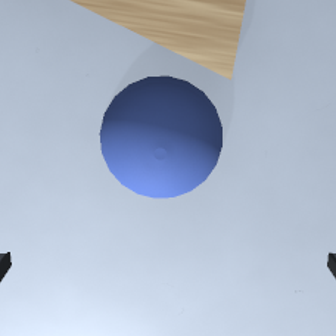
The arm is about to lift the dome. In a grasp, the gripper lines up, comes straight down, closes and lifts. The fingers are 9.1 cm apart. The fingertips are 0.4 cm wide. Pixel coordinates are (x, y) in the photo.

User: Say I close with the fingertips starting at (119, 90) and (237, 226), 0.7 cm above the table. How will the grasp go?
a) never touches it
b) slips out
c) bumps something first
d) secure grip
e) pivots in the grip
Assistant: d
